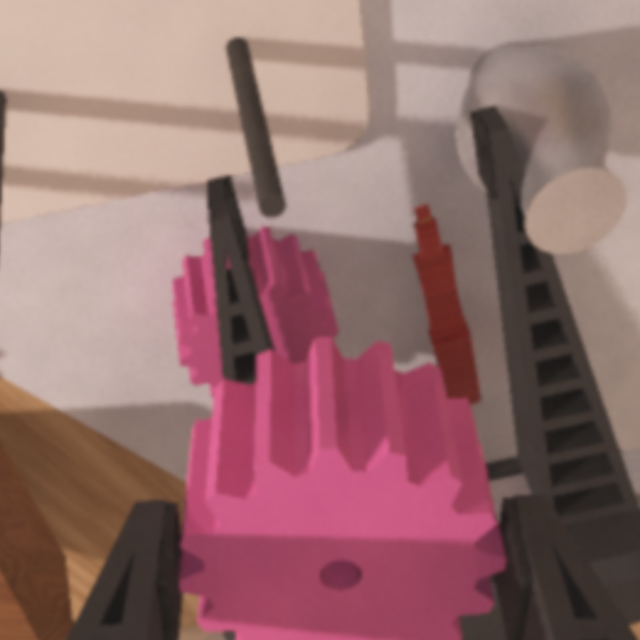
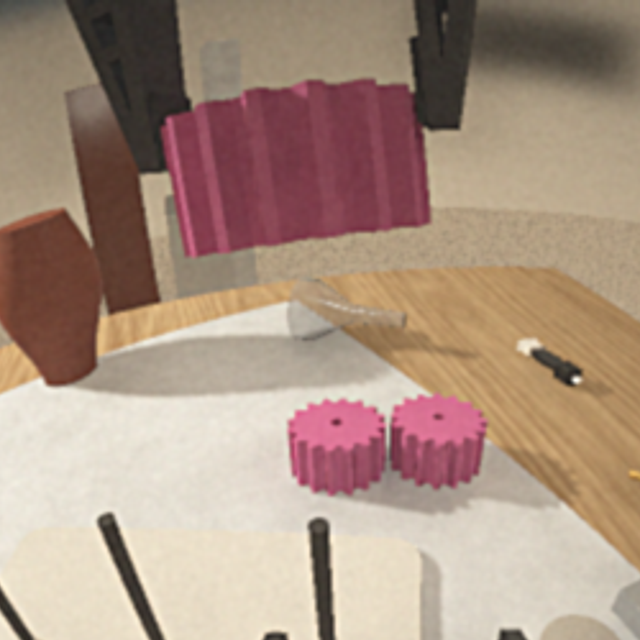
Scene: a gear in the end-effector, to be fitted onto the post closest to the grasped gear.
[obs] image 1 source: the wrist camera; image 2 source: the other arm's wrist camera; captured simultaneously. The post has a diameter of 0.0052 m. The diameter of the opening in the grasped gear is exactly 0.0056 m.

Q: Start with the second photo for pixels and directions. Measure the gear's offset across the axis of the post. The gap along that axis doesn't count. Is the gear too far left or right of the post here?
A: right
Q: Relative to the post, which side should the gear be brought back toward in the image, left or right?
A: Left
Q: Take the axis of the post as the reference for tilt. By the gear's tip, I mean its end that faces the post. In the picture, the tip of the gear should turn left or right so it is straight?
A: left
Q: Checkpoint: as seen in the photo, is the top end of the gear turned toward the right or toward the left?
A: left
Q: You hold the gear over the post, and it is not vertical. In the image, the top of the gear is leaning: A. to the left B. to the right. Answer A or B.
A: A
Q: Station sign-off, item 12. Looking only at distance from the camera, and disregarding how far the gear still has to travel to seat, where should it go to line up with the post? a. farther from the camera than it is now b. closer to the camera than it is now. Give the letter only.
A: b
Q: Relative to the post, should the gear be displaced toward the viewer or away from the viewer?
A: Toward the viewer
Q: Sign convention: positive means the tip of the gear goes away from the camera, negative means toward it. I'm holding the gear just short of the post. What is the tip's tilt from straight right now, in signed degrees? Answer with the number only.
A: -11
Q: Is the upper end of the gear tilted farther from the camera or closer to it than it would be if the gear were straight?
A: farther
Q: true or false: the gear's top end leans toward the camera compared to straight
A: false
